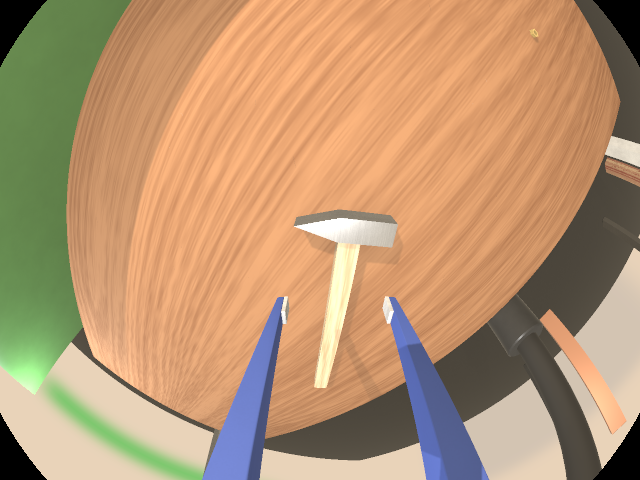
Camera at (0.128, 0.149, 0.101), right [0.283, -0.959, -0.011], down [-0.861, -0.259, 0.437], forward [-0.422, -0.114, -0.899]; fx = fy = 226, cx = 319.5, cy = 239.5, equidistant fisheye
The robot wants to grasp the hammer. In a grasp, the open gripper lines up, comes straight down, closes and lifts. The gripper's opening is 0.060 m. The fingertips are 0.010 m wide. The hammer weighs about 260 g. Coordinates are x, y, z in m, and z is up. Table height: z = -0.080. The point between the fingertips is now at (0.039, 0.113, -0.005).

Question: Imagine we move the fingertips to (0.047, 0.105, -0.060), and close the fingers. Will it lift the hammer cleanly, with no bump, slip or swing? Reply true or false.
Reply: false

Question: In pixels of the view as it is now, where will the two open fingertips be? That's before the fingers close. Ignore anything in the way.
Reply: (308, 252) and (380, 252)

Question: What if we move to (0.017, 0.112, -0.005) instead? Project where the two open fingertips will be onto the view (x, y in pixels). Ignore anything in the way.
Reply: (283, 324) and (370, 325)

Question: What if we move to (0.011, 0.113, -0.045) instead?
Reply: (287, 294) and (359, 295)

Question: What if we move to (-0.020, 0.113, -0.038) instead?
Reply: (280, 324) and (347, 325)

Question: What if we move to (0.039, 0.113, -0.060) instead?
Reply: (297, 258) and (369, 259)
